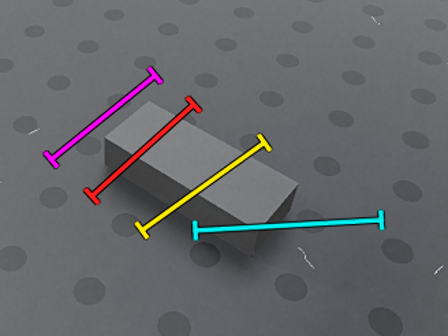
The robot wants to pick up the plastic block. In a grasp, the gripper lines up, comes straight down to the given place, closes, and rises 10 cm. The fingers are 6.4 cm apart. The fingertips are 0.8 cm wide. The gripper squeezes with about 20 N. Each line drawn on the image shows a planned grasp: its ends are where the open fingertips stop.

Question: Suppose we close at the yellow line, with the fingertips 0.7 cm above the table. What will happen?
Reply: It's held firmly, and lifts cleanly.
